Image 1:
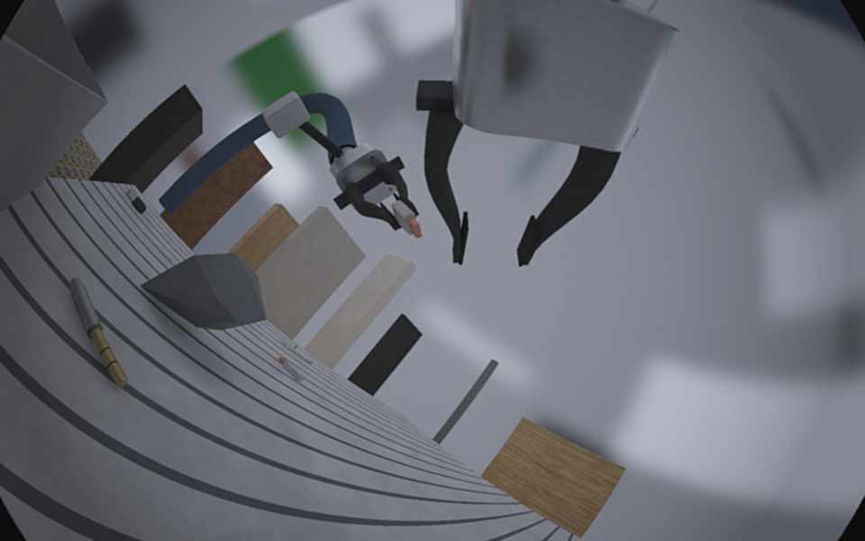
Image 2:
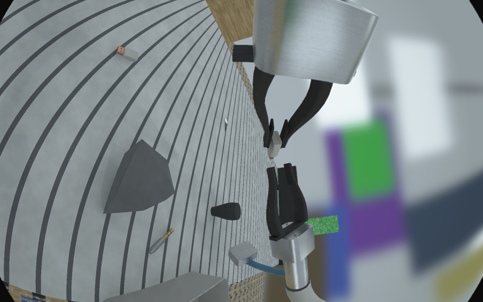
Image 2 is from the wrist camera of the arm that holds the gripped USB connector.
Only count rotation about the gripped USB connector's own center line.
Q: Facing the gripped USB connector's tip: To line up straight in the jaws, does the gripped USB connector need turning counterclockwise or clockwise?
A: counterclockwise
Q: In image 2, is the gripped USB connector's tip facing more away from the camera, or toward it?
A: away
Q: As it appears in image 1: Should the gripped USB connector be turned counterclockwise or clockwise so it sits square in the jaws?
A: counterclockwise
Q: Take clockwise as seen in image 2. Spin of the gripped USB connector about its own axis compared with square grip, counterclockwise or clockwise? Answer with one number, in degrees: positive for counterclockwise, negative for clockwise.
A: 13
